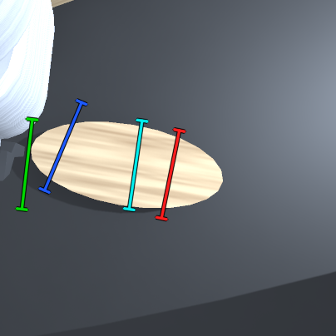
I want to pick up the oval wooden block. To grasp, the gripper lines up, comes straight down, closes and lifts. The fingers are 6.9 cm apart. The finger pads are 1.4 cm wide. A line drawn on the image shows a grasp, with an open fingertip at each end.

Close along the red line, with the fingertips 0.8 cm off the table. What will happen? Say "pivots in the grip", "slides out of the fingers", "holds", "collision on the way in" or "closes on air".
holds
